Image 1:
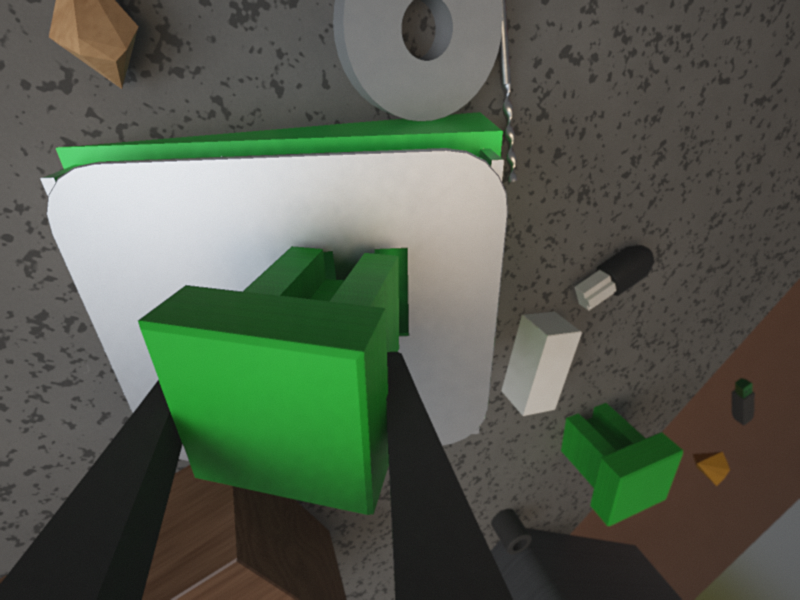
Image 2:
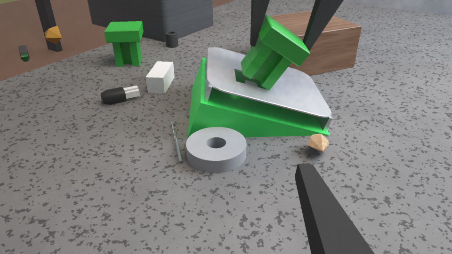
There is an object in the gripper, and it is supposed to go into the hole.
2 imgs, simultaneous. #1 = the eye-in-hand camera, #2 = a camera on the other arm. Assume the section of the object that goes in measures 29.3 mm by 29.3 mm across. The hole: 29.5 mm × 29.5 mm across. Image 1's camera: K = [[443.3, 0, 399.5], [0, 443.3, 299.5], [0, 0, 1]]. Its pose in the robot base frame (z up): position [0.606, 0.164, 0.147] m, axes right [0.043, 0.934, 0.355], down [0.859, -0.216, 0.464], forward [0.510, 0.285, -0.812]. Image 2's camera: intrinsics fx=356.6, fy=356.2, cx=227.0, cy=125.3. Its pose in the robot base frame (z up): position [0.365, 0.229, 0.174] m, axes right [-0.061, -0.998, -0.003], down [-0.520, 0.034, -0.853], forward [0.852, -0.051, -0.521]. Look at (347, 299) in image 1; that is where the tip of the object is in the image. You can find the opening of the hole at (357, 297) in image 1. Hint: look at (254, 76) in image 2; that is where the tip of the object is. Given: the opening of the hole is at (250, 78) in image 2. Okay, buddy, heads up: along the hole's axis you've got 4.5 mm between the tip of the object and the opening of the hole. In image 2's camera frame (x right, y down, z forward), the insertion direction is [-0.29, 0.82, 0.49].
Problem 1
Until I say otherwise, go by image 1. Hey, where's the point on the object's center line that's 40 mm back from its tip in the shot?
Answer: (282, 397)
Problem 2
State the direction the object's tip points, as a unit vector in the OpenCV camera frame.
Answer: [0.23, -0.50, 0.84]
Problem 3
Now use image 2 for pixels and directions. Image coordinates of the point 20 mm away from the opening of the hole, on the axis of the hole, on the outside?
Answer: (257, 59)
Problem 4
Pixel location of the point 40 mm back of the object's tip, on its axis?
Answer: (281, 40)
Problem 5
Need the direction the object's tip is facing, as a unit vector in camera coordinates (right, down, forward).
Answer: [-0.56, 0.72, 0.41]
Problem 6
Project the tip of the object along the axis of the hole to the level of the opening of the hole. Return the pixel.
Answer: (253, 80)
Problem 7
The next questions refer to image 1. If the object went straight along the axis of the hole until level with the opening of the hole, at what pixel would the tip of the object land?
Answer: (348, 291)
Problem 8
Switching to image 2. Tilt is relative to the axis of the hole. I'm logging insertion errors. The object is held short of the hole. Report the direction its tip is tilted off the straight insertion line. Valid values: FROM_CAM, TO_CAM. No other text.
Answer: TO_CAM
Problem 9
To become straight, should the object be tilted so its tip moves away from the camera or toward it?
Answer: It should be tilted so its tip moves away from the camera.
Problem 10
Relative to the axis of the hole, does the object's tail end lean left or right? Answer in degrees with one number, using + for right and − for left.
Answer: +16
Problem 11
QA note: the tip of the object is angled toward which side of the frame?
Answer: Left
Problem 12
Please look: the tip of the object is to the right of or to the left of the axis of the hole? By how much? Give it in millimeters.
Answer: right, 3 mm
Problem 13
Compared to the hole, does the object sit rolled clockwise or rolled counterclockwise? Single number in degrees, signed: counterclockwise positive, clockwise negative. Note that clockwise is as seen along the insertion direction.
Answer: -1
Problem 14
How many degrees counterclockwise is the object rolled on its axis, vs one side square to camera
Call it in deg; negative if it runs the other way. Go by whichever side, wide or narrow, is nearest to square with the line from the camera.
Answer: +18
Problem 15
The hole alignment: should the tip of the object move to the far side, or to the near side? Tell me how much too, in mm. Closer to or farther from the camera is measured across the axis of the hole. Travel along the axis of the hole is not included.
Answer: far side, 1 mm
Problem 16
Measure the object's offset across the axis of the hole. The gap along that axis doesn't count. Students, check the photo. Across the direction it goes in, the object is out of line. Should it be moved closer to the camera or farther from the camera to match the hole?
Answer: Farther
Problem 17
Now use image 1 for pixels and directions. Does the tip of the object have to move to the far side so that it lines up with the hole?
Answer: yes
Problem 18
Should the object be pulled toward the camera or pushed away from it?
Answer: pushed
